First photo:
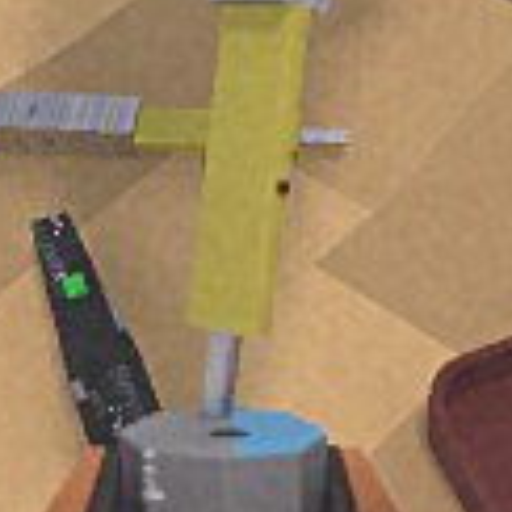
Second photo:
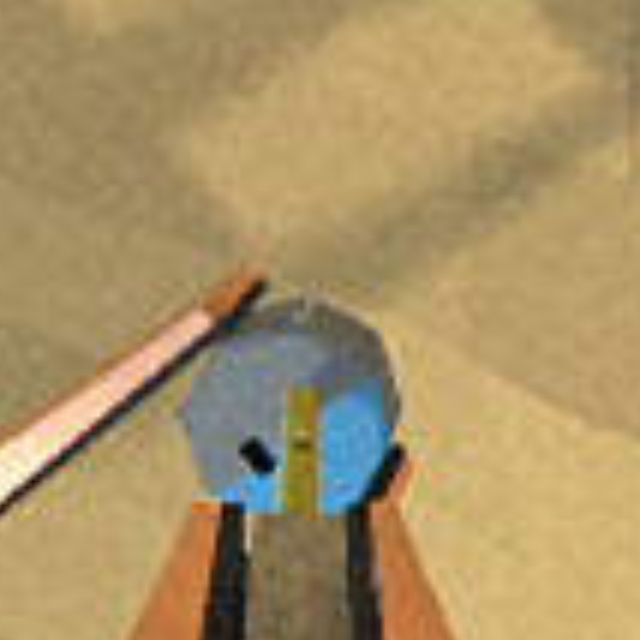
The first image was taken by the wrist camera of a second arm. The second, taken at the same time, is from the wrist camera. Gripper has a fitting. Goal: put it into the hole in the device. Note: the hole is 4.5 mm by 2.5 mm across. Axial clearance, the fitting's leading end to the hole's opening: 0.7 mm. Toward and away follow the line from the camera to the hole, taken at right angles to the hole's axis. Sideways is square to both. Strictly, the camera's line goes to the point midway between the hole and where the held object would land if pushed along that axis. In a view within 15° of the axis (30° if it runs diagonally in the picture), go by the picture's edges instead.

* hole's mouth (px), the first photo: x=228, y=433
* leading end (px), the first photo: x=215, y=414
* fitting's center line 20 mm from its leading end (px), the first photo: x=237, y=243
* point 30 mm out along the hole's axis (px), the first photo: x=228, y=161
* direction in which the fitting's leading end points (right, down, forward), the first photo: [-0.12, 0.97, 0.21]
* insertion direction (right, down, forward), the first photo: [0.00, 0.96, 0.27]
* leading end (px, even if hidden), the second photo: x=298, y=408
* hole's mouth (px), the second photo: x=258, y=457
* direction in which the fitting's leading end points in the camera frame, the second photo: [0.00, -0.39, 0.92]
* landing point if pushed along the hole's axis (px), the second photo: x=299, y=407
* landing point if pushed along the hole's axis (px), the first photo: x=215, y=419

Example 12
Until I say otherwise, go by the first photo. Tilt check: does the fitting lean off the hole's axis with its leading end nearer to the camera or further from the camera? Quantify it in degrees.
3° nearer

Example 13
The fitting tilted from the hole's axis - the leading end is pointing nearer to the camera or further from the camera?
nearer

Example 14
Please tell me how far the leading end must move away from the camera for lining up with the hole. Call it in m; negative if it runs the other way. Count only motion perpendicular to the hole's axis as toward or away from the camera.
-0.0073

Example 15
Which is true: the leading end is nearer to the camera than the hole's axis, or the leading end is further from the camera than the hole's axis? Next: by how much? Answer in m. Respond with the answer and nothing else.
0.0073 m further

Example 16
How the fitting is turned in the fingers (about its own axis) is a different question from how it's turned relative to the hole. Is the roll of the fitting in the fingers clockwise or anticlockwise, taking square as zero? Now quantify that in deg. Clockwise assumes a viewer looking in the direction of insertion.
Unclear from this view: probably between 24° clockwise and 17° anticlockwise. I'd look again from closer, or from another side.

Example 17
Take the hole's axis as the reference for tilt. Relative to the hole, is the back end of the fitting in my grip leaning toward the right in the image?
Yes

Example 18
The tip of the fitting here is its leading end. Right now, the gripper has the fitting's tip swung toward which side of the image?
Left

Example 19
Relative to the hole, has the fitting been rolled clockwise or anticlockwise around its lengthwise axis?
clockwise

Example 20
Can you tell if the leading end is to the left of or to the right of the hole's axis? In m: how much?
0.0015 m left

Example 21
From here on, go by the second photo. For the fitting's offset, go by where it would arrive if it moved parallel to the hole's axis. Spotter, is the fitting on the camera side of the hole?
Yes

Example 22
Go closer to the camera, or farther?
Farther.

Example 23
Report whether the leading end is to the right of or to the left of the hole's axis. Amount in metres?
0.0015 m right

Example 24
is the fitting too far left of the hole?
no
